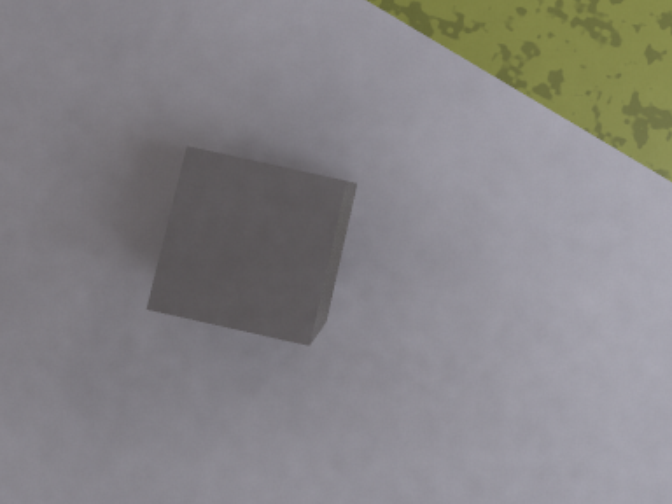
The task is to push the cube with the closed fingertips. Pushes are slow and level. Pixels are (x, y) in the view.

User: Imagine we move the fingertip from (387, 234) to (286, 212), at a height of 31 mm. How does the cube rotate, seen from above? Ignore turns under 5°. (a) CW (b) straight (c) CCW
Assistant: c

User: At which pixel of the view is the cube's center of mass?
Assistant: (261, 240)

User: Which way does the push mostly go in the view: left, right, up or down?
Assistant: left
